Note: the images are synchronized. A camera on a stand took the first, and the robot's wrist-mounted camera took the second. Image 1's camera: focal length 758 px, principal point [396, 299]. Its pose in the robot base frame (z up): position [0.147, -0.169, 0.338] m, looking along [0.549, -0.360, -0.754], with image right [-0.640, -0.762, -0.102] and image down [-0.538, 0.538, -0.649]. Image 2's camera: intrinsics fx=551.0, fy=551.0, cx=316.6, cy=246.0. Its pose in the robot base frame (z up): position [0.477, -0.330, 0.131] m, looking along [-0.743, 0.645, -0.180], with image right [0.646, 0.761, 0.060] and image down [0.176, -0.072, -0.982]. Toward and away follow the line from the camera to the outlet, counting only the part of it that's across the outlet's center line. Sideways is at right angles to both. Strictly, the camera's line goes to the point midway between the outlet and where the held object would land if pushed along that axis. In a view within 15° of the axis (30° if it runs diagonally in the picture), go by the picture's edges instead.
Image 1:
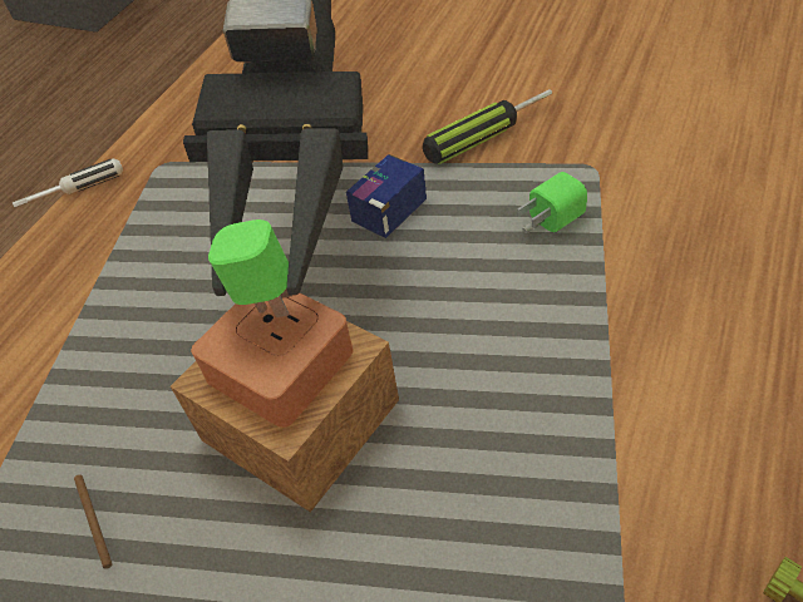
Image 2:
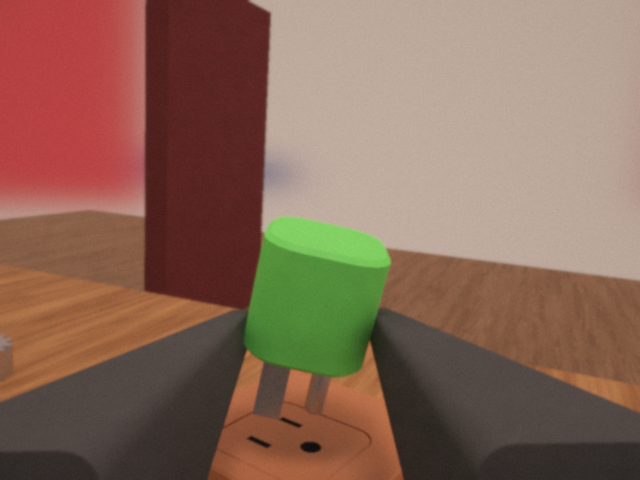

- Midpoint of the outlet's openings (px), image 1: [276, 323]
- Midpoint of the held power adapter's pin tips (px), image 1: [274, 308]
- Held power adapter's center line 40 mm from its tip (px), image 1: [241, 245]
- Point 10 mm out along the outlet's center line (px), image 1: [272, 310]
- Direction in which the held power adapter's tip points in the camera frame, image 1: [0.26, 0.70, 0.67]
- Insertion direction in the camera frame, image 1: [0.10, 0.65, 0.75]
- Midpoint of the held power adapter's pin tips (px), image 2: [289, 405]
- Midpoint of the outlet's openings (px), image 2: [291, 438]
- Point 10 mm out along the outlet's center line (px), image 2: [293, 401]
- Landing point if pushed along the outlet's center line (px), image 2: [287, 441]
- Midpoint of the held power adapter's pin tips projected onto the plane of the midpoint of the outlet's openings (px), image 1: [279, 320]
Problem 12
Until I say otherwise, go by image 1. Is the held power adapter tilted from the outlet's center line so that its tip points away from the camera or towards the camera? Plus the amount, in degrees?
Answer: Towards, 8°
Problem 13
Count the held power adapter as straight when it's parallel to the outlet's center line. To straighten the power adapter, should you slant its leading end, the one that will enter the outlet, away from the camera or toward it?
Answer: away
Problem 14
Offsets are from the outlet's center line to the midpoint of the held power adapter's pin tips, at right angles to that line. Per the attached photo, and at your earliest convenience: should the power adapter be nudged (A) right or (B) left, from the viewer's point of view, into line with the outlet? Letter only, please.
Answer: B
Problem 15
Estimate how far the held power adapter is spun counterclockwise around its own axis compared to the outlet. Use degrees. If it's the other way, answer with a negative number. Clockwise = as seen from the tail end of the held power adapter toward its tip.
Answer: 35
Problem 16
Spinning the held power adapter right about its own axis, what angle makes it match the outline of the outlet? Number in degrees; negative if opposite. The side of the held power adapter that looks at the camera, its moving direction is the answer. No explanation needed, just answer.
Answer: -35
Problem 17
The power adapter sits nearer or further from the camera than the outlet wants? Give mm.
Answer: Further, 1.1 mm.
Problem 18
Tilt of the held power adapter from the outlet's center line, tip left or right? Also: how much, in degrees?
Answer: Right, 7°
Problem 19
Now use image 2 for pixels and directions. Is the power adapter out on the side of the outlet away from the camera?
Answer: No
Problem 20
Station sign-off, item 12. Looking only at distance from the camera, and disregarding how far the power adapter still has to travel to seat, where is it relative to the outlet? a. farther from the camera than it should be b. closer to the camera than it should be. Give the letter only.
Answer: b
